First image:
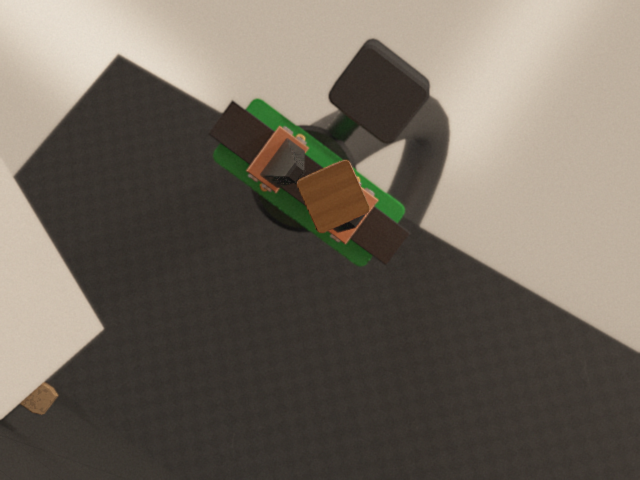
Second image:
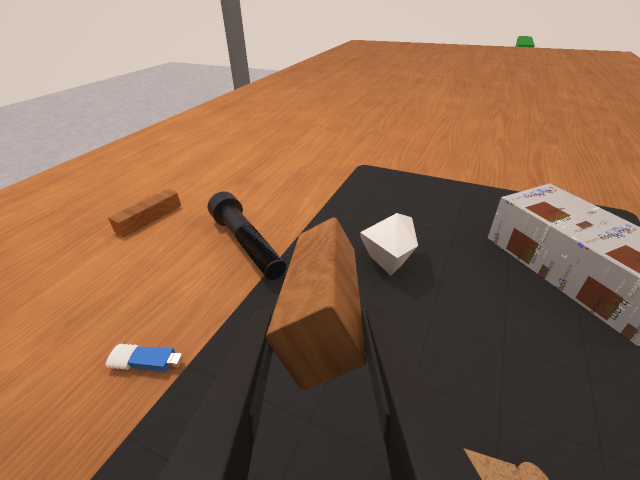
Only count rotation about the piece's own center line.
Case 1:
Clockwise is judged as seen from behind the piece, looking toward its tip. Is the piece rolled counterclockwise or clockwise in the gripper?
Counterclockwise

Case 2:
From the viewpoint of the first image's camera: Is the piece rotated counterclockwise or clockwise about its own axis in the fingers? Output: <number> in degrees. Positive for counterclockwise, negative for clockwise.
-29.1

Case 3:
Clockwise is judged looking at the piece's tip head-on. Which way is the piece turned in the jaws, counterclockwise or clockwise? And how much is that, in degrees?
29.1 deg clockwise

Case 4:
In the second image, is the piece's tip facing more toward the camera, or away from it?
Away

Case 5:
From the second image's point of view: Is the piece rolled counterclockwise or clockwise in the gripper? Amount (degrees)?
29.1 deg counterclockwise
